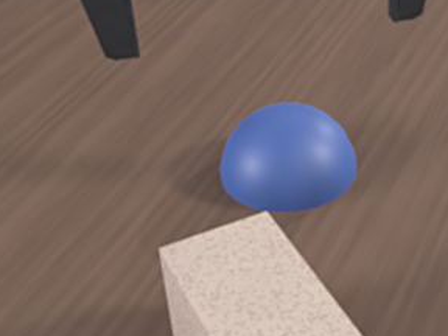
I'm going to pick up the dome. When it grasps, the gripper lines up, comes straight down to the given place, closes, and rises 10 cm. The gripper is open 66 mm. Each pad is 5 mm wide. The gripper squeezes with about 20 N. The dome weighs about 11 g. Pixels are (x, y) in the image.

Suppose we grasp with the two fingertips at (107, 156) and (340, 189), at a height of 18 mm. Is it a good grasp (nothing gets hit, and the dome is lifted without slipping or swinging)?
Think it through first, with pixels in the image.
Way in: clear.
Between the pads: nothing. They close 18 mm to the side of it.
Answer: No
